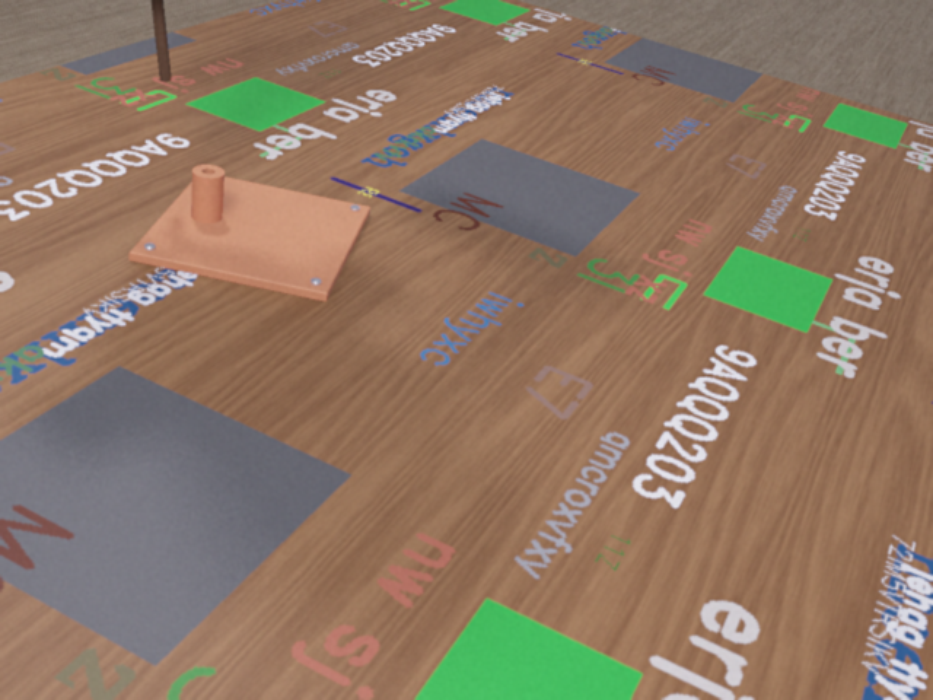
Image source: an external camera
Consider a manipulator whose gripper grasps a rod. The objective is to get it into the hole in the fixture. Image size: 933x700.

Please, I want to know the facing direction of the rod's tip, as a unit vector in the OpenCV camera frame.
[-0.07, 0.79, 0.62]
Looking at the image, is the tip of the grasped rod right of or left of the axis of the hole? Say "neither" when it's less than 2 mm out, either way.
Left
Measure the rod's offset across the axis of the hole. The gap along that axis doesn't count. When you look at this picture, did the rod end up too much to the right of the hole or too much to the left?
left
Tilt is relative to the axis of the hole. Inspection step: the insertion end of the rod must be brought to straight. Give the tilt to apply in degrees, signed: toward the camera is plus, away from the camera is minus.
4°
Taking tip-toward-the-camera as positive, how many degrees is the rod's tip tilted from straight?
-4 degrees
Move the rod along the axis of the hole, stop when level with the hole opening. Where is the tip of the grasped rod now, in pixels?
(164, 146)
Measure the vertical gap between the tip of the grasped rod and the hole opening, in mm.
27
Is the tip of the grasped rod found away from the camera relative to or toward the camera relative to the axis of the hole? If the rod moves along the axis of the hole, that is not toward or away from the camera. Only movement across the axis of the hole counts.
Away
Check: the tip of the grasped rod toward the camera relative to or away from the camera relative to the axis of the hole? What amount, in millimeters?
20 mm away
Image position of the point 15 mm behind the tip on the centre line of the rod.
(161, 41)
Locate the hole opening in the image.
(208, 171)
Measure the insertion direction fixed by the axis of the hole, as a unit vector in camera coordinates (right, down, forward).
[-0.16, 0.83, 0.53]
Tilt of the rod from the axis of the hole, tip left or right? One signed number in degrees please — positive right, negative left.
6
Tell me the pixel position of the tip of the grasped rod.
(165, 79)
